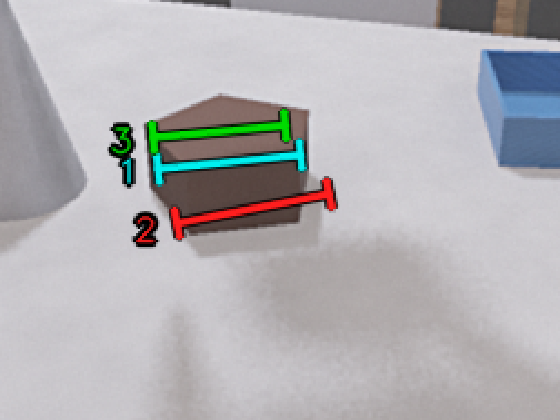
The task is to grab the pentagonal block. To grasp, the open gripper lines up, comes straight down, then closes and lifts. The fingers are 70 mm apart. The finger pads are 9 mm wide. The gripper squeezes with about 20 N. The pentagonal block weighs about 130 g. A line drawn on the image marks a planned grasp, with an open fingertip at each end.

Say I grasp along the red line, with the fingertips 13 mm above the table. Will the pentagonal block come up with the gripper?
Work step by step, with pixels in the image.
Open fingertips: (176, 223) and (329, 194)
Way in: clear.
The fingers overlap it by 21 mm from their tips.
They only catch its edge, so the first finger pushes it aside.
Answer: No
